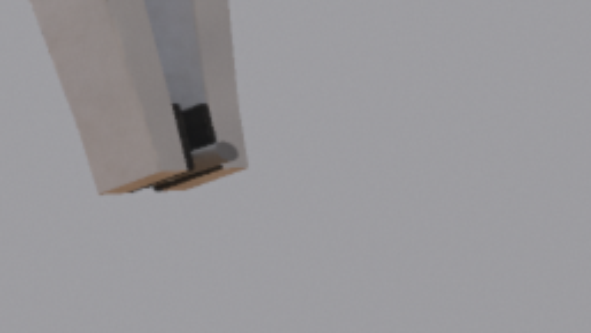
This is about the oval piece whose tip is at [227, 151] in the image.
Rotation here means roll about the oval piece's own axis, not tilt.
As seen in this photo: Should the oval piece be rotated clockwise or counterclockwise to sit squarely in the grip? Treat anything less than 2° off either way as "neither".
counterclockwise
